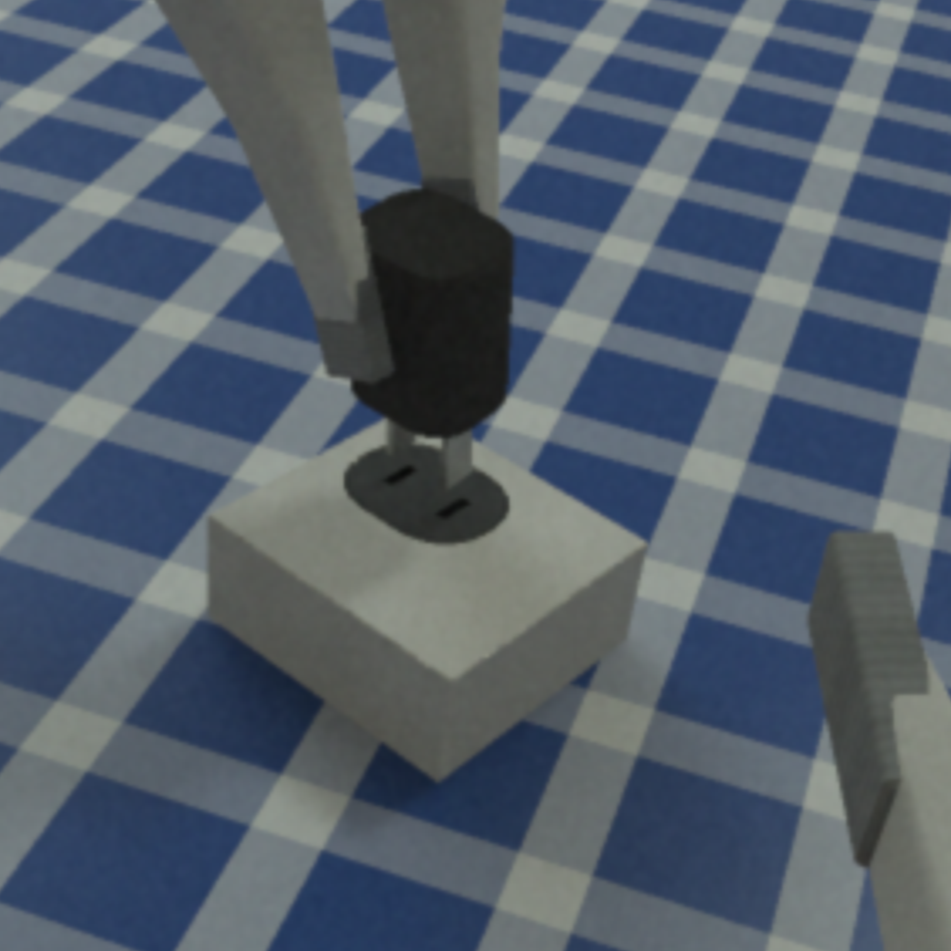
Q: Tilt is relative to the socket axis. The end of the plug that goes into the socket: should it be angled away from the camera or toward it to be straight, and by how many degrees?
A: Toward the camera, 6°
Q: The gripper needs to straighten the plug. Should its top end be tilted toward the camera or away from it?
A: away
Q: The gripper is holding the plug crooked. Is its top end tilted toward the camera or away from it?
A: toward
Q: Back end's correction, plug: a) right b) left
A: a
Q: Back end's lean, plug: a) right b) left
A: b
